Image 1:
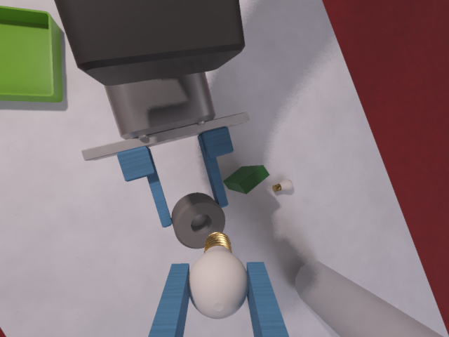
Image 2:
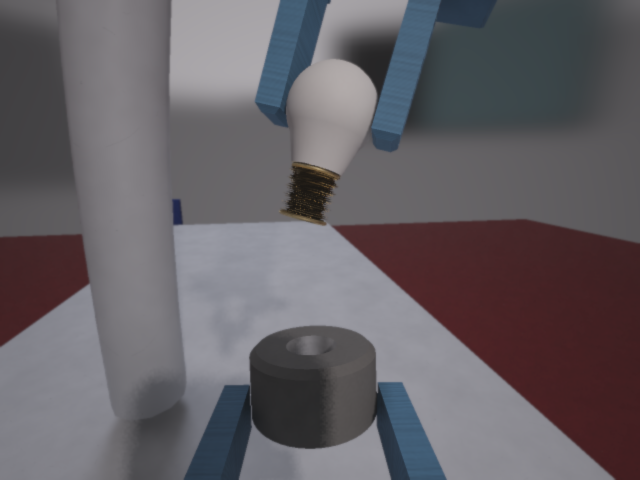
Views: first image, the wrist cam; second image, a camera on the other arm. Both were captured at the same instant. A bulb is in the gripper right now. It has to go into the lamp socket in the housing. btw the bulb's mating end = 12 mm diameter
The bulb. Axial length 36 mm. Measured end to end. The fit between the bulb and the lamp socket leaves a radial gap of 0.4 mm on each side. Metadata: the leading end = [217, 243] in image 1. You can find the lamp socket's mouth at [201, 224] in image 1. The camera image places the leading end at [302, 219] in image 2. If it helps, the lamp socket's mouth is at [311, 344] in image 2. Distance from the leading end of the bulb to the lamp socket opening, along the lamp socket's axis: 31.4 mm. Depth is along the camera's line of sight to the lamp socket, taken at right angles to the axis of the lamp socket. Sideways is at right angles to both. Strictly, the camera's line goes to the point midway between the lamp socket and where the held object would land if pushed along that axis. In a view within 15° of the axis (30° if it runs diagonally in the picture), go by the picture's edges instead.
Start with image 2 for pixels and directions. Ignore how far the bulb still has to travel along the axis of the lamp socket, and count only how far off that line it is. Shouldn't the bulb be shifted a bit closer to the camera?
No

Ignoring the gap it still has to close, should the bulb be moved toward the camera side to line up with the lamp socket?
No

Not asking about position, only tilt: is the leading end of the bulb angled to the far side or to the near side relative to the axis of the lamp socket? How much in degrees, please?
Far side, 4 deg

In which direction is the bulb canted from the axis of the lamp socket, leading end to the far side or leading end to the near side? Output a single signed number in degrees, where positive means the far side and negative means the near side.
4
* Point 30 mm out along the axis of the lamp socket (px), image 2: [307, 225]

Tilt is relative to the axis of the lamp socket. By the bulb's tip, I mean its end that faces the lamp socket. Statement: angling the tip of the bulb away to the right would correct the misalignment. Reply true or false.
true

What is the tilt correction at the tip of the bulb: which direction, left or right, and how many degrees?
Right, 17°
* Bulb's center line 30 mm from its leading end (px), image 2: [338, 91]
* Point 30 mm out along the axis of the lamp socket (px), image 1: [216, 250]
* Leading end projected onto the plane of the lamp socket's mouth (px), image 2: [307, 351]
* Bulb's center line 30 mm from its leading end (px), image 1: [218, 292]
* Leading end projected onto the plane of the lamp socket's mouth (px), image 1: [201, 217]

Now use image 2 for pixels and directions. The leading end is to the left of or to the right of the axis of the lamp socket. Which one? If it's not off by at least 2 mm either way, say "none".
none

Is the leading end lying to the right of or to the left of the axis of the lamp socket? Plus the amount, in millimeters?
Left, 1 mm
